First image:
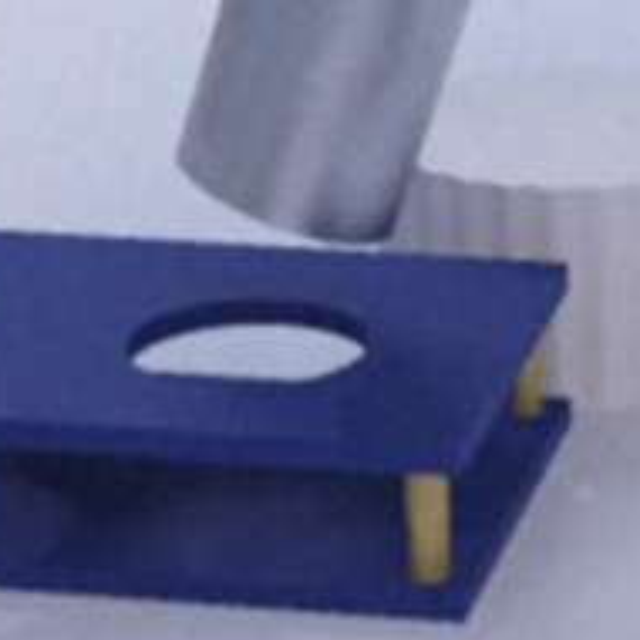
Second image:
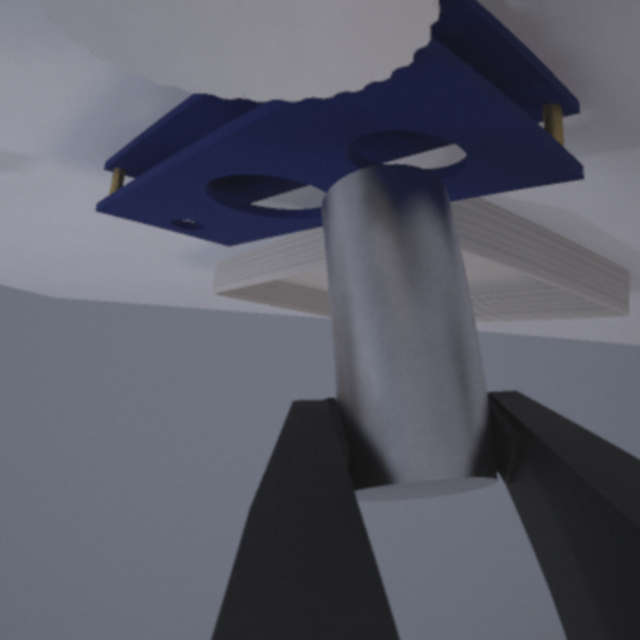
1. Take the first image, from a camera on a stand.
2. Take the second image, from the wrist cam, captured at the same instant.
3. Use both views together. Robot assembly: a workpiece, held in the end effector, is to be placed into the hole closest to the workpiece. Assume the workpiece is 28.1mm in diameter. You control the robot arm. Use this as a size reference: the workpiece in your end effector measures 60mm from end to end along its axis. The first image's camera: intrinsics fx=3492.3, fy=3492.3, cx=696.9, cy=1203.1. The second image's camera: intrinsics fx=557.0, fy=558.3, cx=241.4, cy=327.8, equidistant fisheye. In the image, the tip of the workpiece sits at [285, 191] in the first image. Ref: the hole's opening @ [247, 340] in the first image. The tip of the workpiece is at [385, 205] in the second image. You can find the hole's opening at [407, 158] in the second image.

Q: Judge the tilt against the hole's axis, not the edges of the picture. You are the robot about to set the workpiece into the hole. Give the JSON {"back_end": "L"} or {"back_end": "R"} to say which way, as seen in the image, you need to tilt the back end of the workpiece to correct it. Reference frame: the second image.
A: {"back_end": "L"}
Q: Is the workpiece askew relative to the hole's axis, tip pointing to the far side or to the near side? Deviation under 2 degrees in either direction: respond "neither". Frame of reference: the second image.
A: Far side
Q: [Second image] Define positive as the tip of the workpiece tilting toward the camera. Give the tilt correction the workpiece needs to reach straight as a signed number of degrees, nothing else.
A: 17
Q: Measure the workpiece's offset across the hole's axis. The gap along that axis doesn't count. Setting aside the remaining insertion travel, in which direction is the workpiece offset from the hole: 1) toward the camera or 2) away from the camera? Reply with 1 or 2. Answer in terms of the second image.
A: 1
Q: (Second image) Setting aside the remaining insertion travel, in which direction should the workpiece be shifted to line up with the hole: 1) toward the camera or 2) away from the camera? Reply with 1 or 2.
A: 2
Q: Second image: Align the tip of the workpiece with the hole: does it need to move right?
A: Yes
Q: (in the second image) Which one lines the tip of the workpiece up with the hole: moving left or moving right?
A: Right
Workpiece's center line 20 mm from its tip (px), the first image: [335, 35]
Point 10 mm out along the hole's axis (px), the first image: [242, 260]
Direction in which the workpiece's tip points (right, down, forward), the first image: [-0.36, 0.78, 0.52]
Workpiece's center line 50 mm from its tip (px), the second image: [415, 434]
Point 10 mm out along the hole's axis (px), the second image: [404, 196]
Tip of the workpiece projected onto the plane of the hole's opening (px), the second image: [389, 140]
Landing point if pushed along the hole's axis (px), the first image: [293, 315]
